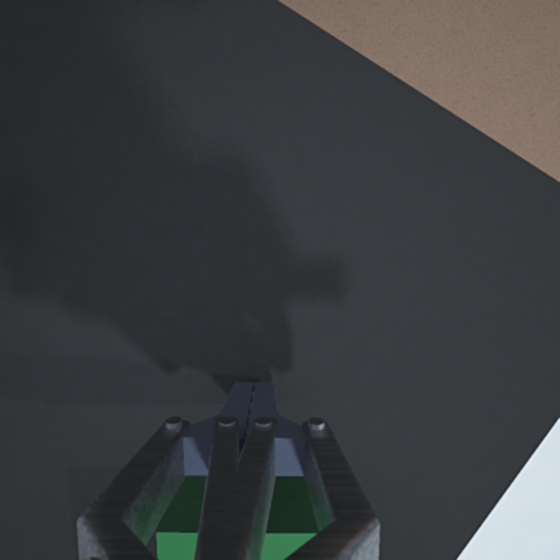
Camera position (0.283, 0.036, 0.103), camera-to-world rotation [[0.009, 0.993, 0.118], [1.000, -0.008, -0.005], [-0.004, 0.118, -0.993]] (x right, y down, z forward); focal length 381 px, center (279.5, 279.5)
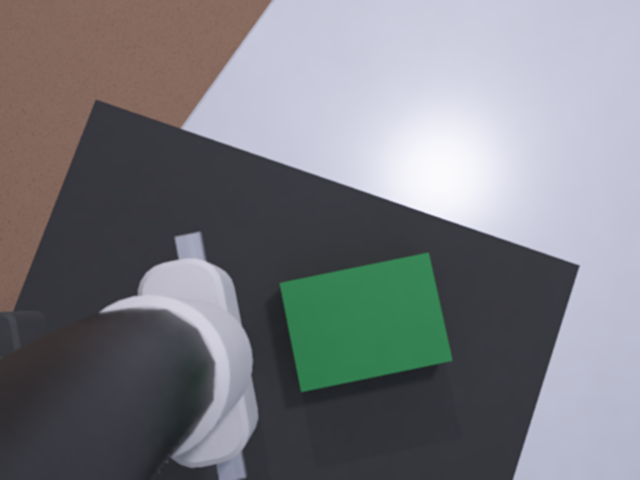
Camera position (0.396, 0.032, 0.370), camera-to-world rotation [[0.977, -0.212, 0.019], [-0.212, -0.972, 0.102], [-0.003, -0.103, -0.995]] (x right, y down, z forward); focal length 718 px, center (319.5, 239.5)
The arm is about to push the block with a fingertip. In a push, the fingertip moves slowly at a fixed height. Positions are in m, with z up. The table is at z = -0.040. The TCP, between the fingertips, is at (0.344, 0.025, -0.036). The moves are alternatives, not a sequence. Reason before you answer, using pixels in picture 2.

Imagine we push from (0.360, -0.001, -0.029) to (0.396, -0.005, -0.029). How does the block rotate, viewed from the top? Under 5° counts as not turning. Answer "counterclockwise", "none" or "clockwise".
Center of mass: (363, 321)
Path: (271, 388) to (336, 381)
Looking along the push, its line passes 0.031 m right of the center of mass.
Pushing on the right turns it counterclockwise.
Answer: counterclockwise

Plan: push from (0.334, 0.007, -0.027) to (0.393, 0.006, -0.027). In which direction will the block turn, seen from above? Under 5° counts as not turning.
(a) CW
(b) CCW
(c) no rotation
Center of mass: (363, 321)
Path: (220, 383) to (326, 361)
Looking along the push, its line passes 0.018 m right of the center of mass.
Pushing on the right turns it counterclockwise.
Answer: b

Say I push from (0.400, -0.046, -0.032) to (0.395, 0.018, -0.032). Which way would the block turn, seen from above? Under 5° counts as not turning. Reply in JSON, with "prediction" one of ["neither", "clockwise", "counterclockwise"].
Center of mass: (363, 321)
Path: (359, 452) to (325, 340)
Looking along the push, its line passes 0.023 m left of the center of mass.
Pushing on the left turns it clockwise.
Answer: {"prediction": "clockwise"}
